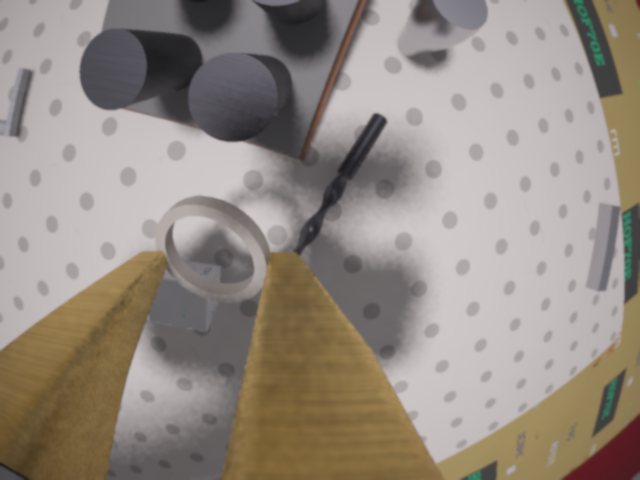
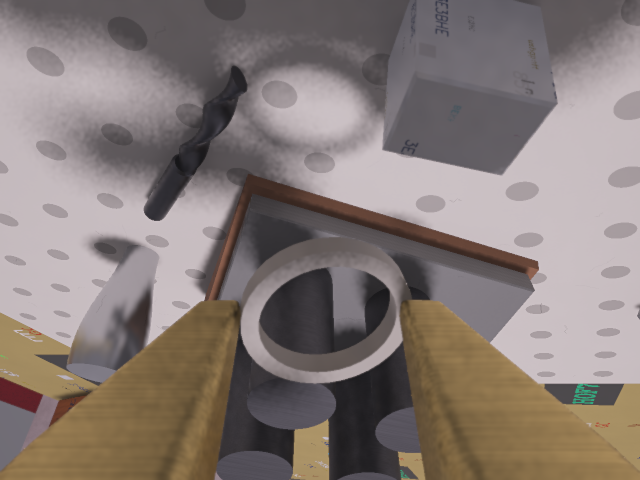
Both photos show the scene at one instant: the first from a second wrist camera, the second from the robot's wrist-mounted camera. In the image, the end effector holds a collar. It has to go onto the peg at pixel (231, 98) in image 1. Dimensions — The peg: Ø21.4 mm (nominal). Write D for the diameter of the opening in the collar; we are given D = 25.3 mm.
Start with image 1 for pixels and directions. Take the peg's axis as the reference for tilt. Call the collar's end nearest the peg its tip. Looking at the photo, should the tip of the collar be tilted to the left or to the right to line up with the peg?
To the left.
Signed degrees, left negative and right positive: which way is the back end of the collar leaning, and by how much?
-8°
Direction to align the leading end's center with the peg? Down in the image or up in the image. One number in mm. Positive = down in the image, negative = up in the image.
-38
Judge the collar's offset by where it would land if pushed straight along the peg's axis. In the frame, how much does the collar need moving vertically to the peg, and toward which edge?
38 mm, toward the top edge
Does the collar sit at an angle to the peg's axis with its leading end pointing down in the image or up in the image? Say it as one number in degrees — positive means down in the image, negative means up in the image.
-5
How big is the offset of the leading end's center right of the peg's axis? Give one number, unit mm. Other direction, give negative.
-8
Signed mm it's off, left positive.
8 mm
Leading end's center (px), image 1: (214, 247)
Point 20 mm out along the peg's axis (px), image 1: (203, 112)
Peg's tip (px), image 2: (291, 404)
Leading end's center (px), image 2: (324, 306)
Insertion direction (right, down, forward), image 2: [0.00, -0.62, 0.78]
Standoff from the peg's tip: 4 mm
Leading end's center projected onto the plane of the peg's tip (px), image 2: (324, 291)
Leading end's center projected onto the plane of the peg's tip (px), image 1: (218, 240)
